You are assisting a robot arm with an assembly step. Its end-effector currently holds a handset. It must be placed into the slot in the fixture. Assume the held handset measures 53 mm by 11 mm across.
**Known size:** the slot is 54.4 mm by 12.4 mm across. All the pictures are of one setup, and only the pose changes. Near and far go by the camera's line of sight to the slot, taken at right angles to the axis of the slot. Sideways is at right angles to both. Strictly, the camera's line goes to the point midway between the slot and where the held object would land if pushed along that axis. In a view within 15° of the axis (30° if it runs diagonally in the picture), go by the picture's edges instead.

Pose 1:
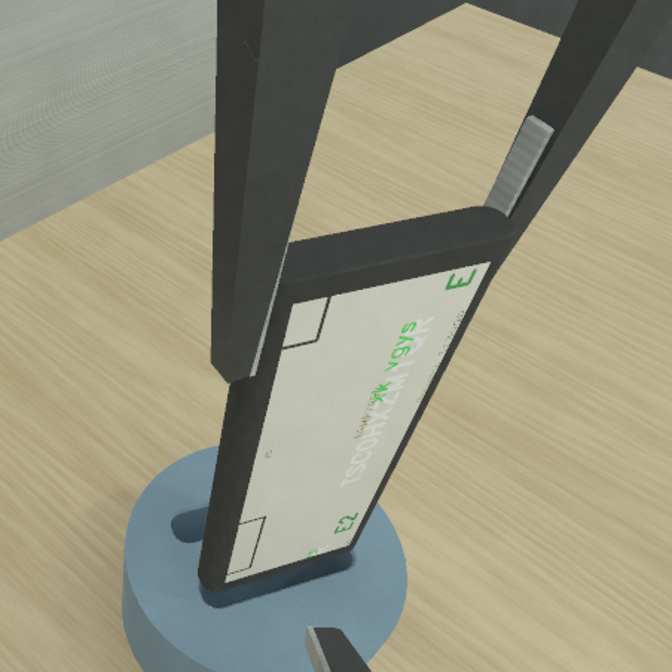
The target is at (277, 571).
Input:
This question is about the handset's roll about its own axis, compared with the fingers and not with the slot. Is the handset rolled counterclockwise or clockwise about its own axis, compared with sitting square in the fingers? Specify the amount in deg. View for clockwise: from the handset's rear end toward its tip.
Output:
Clockwise, 8.6°
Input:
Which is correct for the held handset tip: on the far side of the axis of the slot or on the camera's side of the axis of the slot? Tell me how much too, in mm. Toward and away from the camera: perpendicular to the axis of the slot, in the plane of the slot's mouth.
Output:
Camera's side, 1.8 mm
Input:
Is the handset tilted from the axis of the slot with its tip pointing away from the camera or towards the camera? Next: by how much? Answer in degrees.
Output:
Towards, 0.5°

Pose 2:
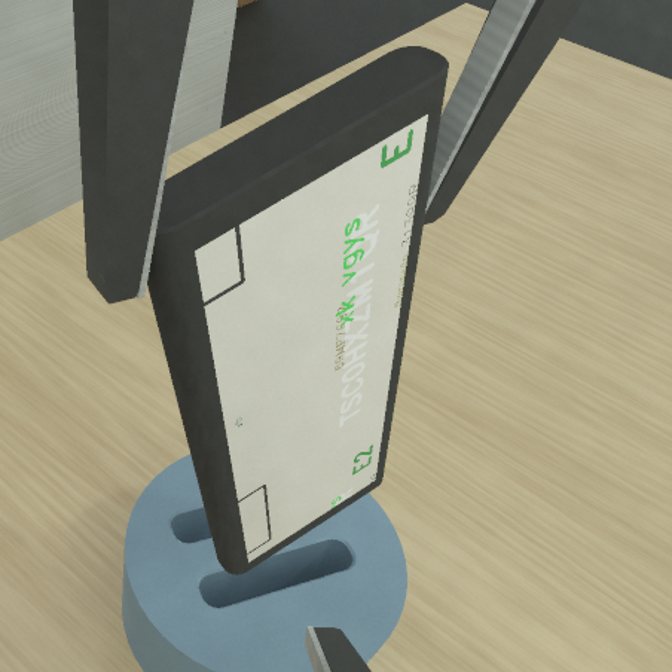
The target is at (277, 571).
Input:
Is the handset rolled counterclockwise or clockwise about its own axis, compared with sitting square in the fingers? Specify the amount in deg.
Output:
Clockwise, 1.3°
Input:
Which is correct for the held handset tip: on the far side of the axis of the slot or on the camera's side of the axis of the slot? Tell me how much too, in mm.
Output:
Camera's side, 3.4 mm
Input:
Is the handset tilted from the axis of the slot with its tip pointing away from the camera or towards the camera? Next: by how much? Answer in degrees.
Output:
Away, 9.1°

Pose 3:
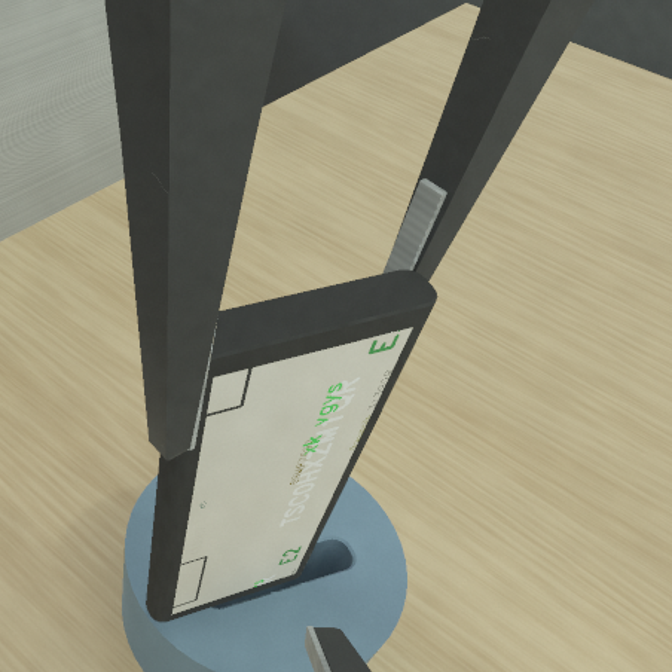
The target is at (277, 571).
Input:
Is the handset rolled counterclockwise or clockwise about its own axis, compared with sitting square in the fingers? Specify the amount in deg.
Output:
Clockwise, 15.3°
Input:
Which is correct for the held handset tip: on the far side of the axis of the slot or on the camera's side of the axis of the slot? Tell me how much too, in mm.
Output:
Camera's side, 13.5 mm
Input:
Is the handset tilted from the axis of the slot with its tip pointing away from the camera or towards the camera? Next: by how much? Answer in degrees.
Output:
Away, 1.0°

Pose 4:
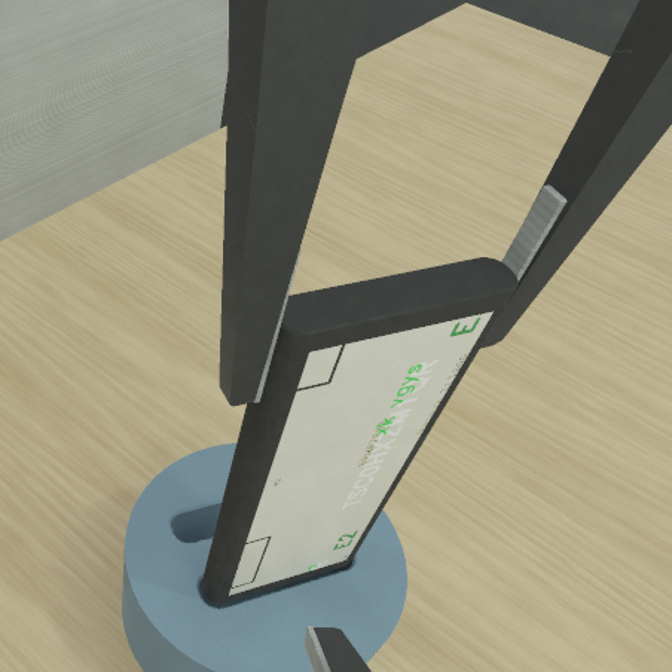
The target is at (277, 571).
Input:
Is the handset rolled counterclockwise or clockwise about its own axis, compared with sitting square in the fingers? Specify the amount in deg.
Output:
0.0°
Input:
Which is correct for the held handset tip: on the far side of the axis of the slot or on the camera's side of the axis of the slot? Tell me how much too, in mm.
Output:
0.0 mm
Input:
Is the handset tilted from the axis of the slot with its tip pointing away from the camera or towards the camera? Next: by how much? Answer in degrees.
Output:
0.0°

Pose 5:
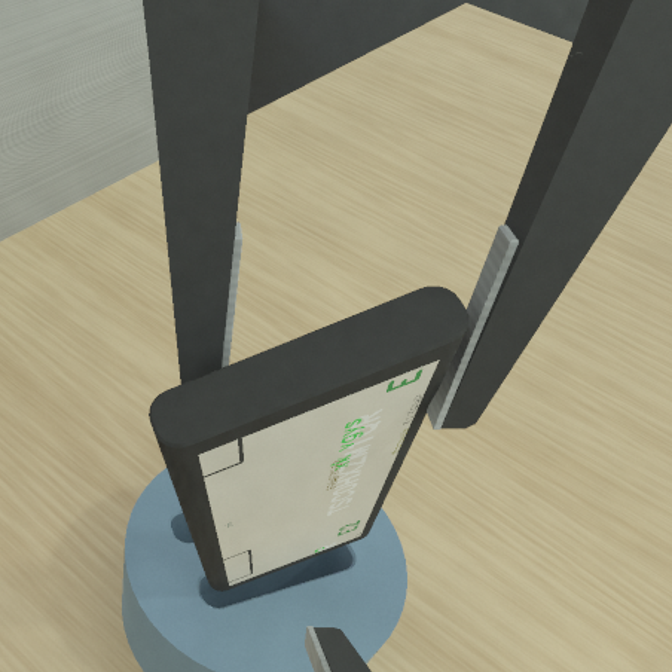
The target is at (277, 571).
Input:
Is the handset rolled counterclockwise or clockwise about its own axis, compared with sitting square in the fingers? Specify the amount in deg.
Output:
Counterclockwise, 20.8°
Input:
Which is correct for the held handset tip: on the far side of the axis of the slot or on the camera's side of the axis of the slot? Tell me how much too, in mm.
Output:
Far side, 0.1 mm
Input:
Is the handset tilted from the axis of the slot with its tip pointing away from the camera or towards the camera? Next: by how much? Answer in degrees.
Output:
Away, 19.5°
